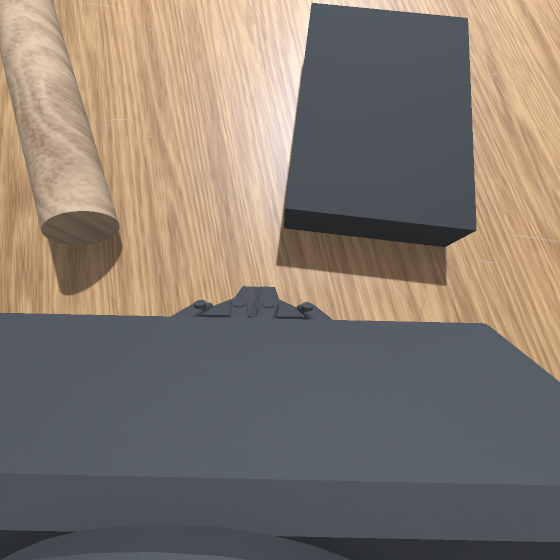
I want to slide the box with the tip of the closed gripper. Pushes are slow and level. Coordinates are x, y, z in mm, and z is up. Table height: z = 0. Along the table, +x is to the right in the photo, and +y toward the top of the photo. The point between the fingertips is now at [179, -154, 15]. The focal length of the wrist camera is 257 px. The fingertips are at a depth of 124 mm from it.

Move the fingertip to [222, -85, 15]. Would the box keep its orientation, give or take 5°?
Yes.

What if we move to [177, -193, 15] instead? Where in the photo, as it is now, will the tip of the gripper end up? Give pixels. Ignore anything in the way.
[254, 385]

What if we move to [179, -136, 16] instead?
[259, 265]
